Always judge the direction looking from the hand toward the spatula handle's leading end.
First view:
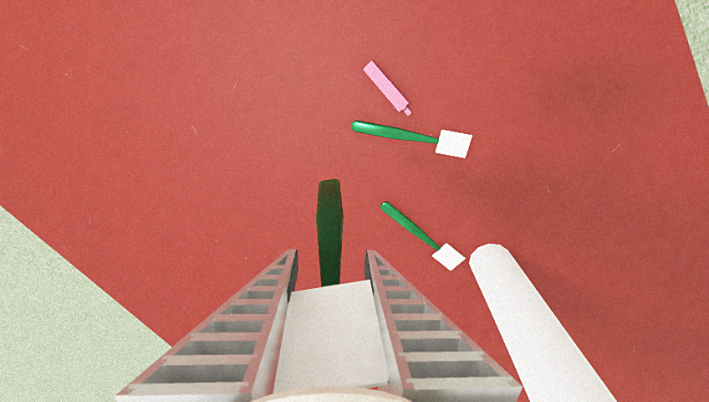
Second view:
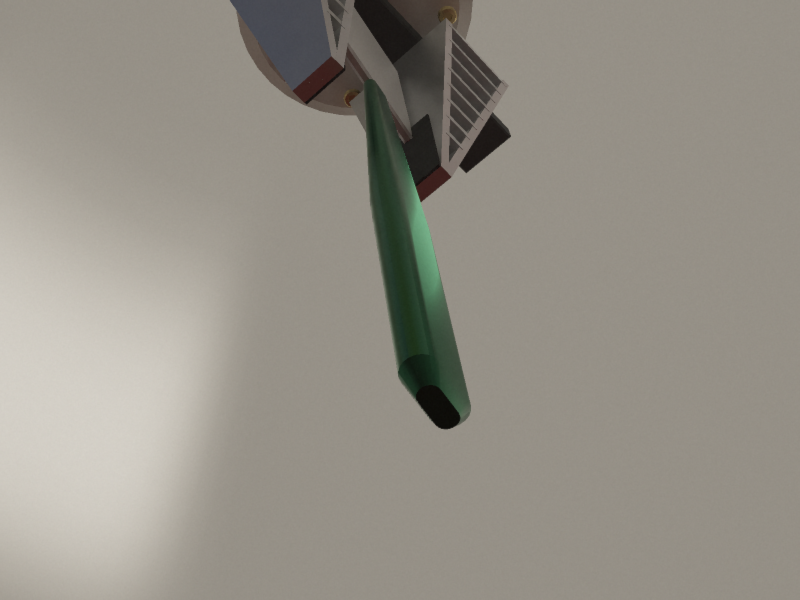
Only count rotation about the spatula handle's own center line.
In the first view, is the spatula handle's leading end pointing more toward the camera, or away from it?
away
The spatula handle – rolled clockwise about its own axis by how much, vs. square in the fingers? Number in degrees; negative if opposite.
-10
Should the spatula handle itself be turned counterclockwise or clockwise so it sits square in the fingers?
clockwise
